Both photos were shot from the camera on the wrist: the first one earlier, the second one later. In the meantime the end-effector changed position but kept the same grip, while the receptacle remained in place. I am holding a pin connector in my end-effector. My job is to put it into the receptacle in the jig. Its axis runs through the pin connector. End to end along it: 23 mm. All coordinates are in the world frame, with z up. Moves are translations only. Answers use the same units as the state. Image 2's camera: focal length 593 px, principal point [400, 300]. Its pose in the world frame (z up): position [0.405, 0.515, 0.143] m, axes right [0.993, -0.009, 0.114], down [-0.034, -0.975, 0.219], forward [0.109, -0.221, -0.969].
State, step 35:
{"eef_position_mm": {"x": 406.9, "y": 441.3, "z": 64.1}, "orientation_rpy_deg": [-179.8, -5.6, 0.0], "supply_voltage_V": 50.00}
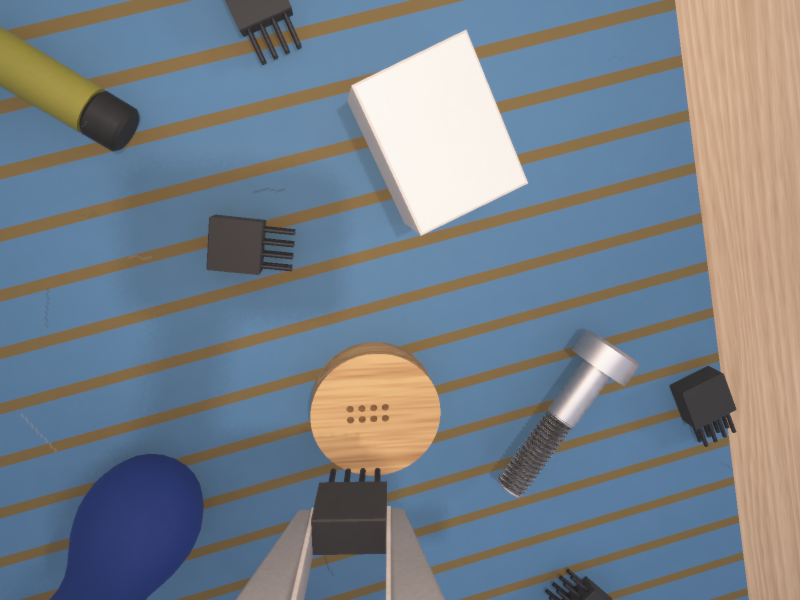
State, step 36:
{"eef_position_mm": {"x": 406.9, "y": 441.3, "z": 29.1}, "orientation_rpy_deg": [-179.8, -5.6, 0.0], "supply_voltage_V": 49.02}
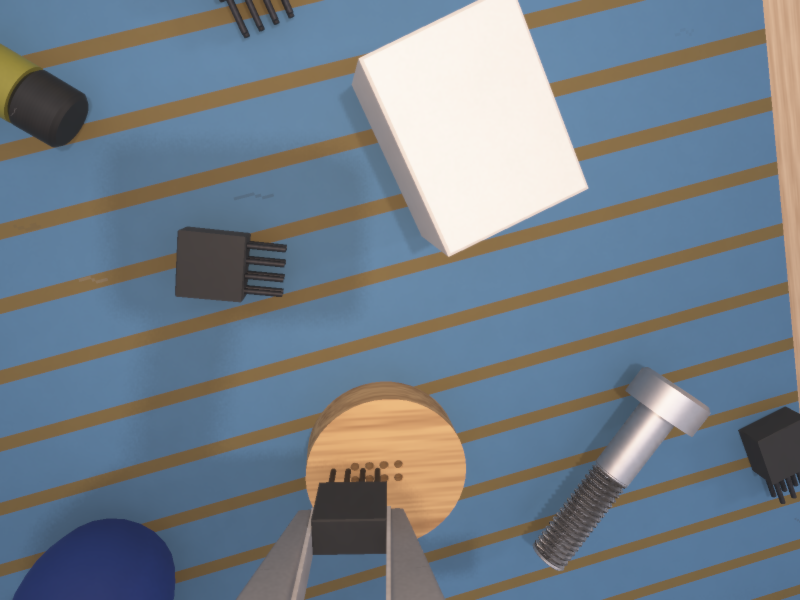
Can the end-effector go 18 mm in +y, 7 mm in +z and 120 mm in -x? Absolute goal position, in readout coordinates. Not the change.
{"x": 286.9, "y": 459.3, "z": 36.1}

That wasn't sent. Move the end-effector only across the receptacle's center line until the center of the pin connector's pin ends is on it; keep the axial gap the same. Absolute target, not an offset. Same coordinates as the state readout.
{"x": 412.1, "y": 441.2, "z": 29.1}
